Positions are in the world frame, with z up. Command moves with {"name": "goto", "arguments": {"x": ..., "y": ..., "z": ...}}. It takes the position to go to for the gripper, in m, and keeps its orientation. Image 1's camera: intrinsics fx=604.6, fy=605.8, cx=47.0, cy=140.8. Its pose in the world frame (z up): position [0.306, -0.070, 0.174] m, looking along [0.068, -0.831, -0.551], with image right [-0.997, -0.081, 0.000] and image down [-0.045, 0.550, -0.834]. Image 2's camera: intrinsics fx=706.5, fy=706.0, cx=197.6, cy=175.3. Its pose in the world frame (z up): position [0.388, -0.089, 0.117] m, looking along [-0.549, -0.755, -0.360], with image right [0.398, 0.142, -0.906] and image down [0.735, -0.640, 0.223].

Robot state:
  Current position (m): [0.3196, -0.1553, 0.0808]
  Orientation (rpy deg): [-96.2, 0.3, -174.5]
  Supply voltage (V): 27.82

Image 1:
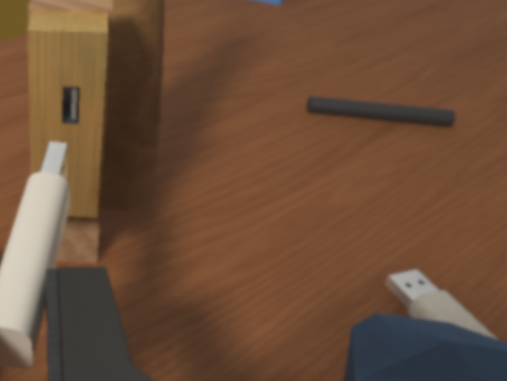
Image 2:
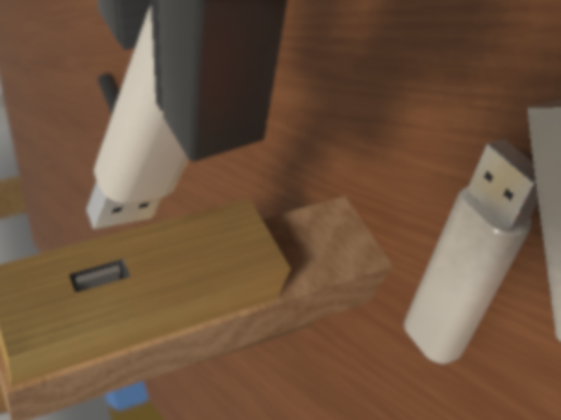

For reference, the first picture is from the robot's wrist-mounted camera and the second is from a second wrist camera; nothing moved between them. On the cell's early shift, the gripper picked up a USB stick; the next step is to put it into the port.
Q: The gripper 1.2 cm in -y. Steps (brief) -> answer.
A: Now at [0.3196, -0.1553, 0.0808]
Move by [0.0000, -0.0120, 0.0000]
x: 0.3196 + 0.0000 = 0.3196
y: -0.1553 - 0.0120 = -0.1673
z: 0.0808 + 0.0000 = 0.0808
So: {"name": "goto", "arguments": {"x": 0.3196, "y": -0.1673, "z": 0.0808}}
